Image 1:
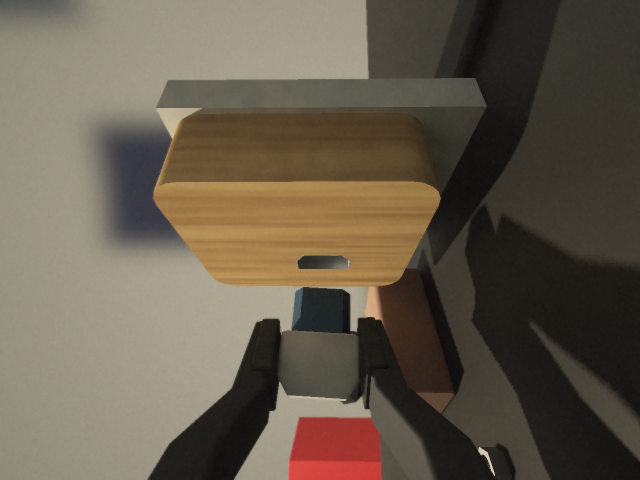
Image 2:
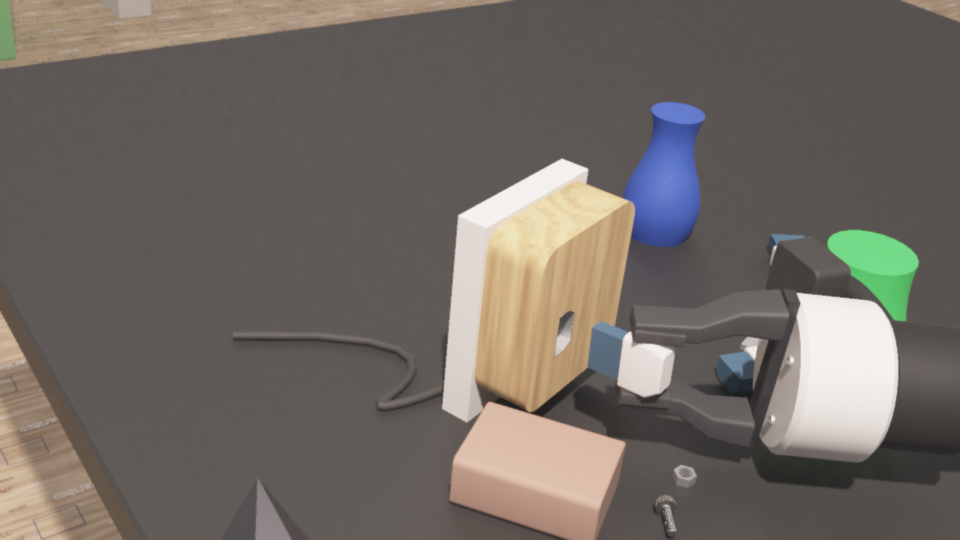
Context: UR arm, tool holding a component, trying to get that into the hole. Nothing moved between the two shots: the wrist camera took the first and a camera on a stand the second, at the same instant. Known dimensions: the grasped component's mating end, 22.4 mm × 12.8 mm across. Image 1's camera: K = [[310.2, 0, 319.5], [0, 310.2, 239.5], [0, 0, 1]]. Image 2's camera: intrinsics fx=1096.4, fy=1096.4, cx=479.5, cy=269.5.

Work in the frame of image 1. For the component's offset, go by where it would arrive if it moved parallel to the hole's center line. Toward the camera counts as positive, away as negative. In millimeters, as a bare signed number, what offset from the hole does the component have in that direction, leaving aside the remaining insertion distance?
4
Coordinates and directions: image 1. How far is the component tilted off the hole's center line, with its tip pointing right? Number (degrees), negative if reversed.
3
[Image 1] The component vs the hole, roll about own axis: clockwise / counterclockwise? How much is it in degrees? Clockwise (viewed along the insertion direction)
1° clockwise
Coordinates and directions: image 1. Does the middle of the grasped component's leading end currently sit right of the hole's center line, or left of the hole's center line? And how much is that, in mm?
0 mm
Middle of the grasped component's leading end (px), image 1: [323, 293]
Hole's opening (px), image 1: [323, 262]
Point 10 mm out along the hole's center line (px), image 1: [323, 283]
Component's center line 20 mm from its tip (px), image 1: [320, 344]
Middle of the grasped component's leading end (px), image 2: [596, 341]
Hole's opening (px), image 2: [564, 331]
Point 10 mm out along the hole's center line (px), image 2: [582, 340]
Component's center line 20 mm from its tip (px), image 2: [632, 357]
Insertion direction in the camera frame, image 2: [-0.80, -0.37, 0.48]
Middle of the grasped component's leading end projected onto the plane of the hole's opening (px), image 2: [568, 328]
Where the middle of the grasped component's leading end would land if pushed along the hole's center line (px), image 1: [323, 258]
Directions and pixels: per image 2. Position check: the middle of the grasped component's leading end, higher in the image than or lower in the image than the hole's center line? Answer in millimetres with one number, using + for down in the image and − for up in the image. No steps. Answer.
-2
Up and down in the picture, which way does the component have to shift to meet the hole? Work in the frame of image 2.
Down
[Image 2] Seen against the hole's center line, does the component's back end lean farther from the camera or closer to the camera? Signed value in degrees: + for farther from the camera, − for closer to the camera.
-2
